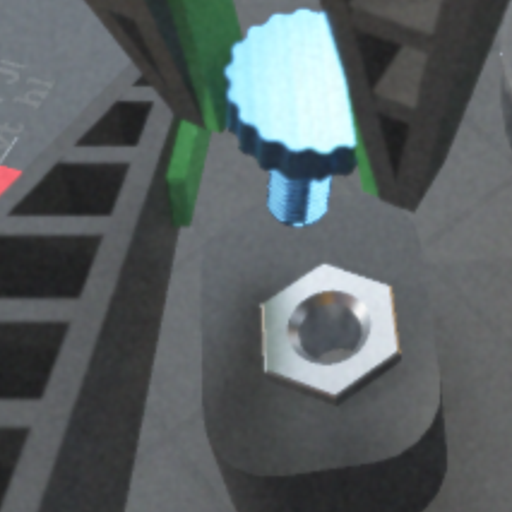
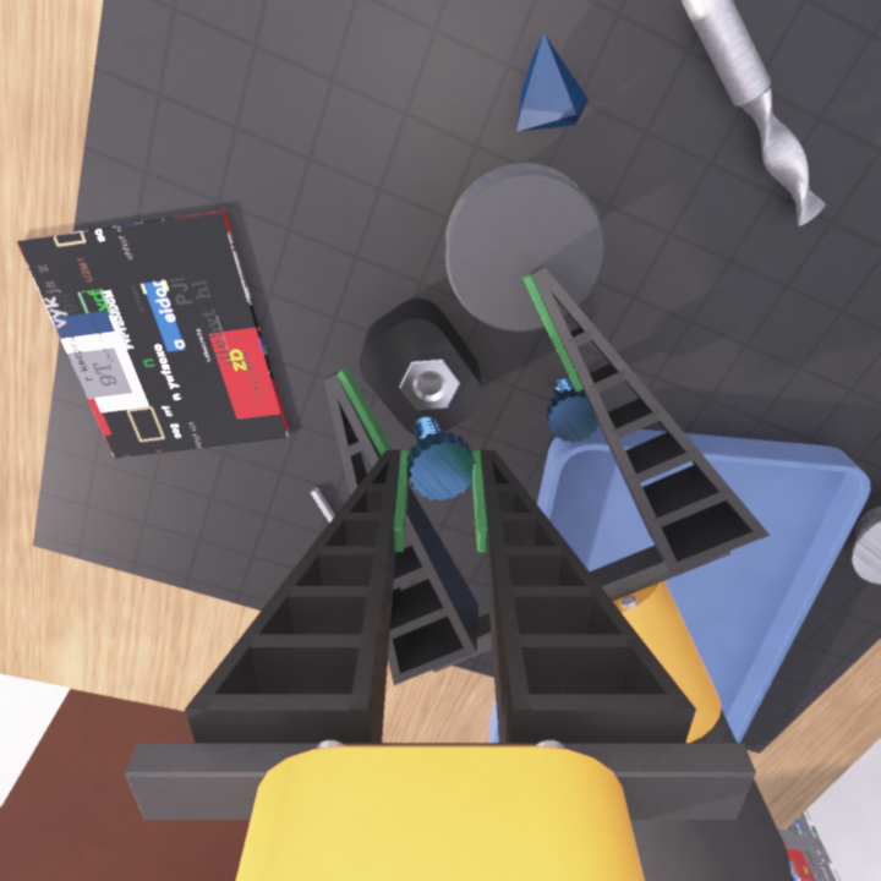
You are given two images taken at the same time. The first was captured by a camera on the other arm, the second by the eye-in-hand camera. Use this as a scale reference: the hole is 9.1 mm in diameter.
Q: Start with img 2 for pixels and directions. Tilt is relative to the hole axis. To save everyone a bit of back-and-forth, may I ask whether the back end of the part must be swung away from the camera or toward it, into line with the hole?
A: Away
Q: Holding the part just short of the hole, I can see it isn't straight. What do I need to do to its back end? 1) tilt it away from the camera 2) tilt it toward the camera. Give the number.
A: 1
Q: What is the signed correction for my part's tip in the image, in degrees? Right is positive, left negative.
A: 11.8°
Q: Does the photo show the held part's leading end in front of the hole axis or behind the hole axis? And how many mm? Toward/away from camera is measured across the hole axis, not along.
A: 0.1 mm behind
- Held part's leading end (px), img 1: (297, 201)
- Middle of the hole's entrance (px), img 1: (329, 326)
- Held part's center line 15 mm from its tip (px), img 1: (305, 136)
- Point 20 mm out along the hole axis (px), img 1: (313, 248)
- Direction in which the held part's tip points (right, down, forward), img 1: [-0.14, 0.62, 0.77]
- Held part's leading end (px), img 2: (425, 427)
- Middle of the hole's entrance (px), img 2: (429, 385)
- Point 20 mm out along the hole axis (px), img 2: (428, 412)
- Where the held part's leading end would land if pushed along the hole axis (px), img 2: (427, 386)
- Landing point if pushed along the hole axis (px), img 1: (323, 324)
